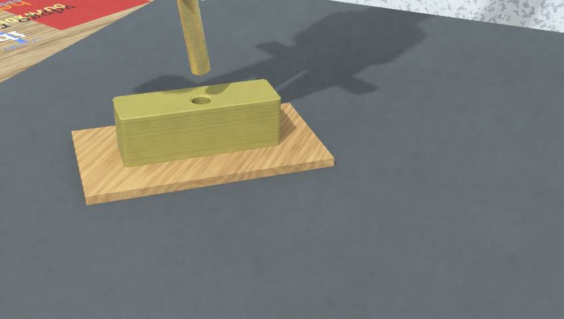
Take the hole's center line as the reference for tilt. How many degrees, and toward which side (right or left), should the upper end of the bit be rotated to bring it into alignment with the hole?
8° to the right
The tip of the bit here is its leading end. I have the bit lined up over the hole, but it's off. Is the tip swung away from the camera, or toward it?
Away from the camera.
